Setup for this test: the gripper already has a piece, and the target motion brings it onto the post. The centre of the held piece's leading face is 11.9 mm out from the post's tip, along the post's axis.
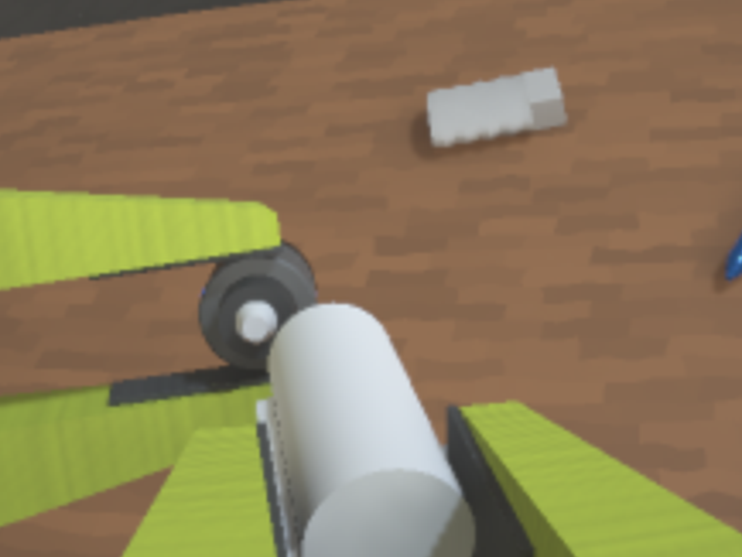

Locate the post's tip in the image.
[255, 327]
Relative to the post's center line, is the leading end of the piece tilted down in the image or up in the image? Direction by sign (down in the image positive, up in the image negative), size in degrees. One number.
-10
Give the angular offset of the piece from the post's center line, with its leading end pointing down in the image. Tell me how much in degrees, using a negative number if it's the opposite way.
-10
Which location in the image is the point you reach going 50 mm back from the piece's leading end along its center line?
[386, 535]
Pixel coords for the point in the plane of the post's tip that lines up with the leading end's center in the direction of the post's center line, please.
[327, 345]
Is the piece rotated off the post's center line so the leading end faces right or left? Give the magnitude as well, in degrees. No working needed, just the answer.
left, 5 degrees
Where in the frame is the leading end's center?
[330, 361]
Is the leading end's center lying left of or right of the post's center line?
right
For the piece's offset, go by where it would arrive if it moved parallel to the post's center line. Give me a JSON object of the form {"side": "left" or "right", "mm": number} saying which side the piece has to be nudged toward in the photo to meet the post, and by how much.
{"side": "left", "mm": 12}
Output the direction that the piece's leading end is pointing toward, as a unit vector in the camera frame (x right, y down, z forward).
[-0.04, -0.26, 0.97]
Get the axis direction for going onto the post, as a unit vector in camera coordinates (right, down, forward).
[0.06, -0.09, 0.99]
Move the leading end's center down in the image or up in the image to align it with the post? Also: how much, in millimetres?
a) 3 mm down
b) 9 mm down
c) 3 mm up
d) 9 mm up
c
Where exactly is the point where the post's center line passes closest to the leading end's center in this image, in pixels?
[252, 342]
